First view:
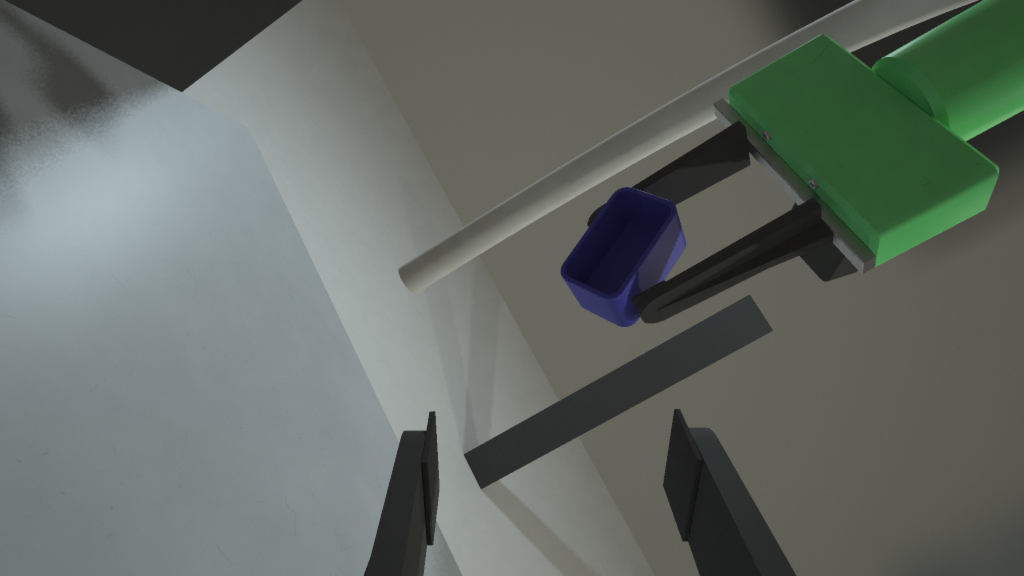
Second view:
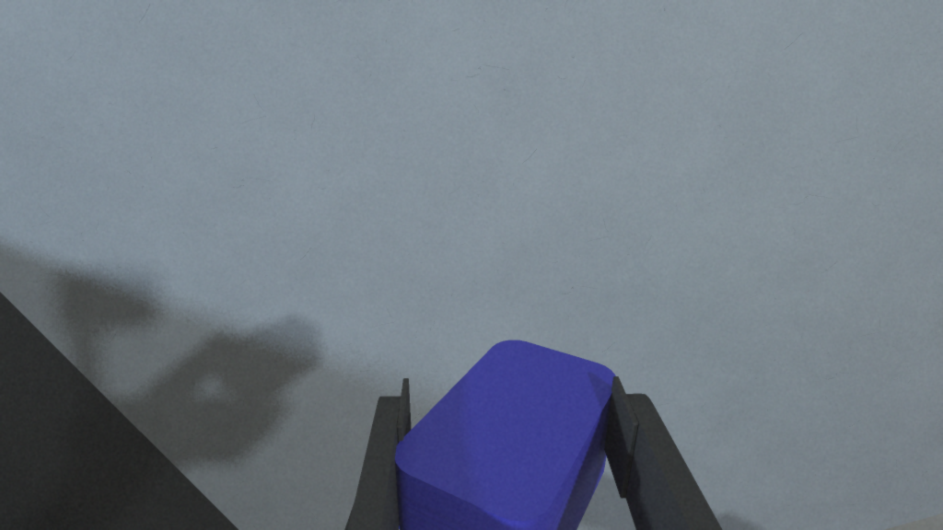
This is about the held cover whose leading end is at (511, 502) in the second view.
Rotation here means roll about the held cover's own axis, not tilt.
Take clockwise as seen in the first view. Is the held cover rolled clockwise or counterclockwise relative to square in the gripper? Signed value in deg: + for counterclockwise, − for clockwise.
31.1
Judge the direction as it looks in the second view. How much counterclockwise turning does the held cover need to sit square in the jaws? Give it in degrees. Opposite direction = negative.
31.1
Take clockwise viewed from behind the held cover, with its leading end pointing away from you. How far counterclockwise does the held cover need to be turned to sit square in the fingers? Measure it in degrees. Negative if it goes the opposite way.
31.1
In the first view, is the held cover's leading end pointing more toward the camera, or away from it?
toward
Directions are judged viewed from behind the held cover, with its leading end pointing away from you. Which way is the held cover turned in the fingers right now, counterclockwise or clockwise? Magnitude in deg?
clockwise, 31.1°
